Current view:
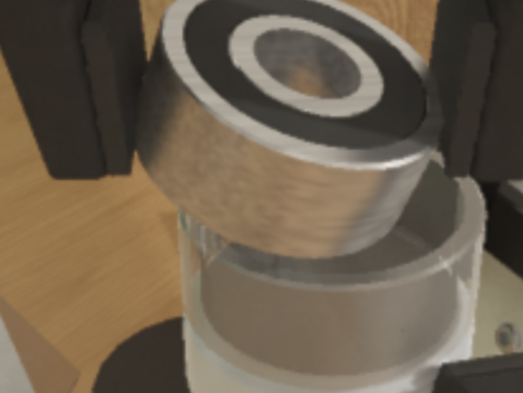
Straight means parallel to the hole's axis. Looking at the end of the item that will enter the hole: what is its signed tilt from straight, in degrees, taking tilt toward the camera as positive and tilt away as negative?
-10°
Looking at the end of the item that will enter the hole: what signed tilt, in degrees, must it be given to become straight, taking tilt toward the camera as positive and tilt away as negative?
10°
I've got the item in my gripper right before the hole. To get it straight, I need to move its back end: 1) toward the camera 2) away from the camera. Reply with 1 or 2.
2
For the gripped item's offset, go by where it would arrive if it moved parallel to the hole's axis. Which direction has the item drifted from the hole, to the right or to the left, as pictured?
It has drifted to the left.
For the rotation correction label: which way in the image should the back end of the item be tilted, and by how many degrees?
Left, 18°
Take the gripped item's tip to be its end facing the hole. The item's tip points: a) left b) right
a
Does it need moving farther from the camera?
Yes.
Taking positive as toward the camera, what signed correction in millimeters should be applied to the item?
-4.2 mm
